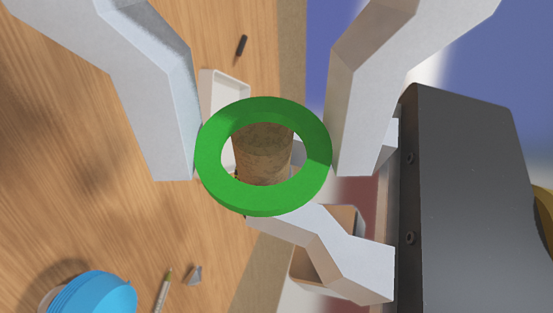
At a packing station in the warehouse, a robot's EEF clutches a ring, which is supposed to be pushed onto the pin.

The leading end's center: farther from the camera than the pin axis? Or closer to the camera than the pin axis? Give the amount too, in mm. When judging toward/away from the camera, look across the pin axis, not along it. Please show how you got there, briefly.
Leading end at [264, 154], pin at [262, 125]
Gap along the axis ≈ 9.1 mm
Pushed straight on, it lands at [264, 171]
Its miss has a component of 45.5 px closer to the camera
Scale that way ≈ 2.54 px/mm
Offset = 45.5 / 2.54 = 17.9 mm
Answer: 17.9 mm closer
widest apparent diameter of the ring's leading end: 132 px
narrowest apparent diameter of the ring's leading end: 110 px
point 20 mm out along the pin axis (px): [260, 80]
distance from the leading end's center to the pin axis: 17.9 mm
